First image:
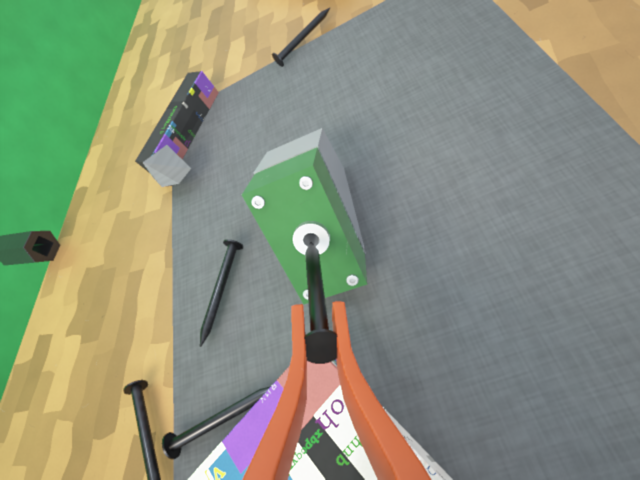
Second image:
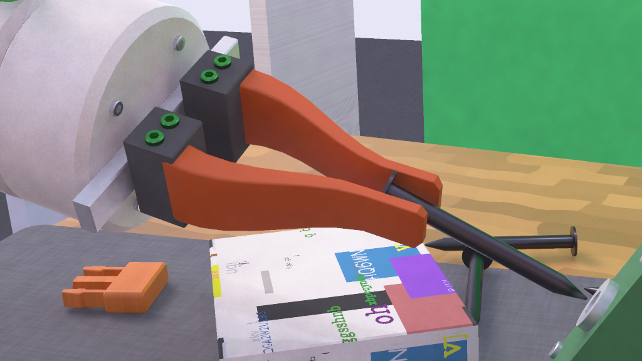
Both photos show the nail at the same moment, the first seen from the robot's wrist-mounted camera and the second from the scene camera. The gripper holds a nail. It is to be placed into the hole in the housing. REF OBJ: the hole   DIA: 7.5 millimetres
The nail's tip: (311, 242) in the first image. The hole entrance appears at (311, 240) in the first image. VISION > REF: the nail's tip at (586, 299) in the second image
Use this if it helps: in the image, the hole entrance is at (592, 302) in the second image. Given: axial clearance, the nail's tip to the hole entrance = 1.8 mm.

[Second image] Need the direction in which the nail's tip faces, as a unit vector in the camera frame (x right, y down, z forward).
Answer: [0.87, 0.47, -0.12]
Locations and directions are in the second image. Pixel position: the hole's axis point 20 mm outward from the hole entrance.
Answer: (531, 260)
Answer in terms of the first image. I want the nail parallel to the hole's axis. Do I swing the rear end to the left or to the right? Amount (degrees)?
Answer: Left, 7.2°
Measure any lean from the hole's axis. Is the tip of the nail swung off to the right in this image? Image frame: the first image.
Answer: No.
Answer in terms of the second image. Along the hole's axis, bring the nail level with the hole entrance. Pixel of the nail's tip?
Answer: (592, 302)
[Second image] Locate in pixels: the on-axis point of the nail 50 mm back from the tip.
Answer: (427, 213)
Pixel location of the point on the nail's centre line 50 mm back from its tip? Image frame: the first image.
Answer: (318, 317)
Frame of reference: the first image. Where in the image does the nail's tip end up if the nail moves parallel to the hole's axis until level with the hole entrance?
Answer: (311, 240)
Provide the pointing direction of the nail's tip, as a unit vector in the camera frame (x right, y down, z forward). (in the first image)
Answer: [-0.07, -0.48, 0.88]
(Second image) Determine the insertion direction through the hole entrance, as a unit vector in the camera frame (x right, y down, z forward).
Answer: [0.81, 0.56, -0.19]
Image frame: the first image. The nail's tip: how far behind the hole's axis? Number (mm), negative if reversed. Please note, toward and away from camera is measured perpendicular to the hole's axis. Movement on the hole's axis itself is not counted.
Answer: +0.2
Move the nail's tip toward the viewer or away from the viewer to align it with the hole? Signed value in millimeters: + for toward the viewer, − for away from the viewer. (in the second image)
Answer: 0.0
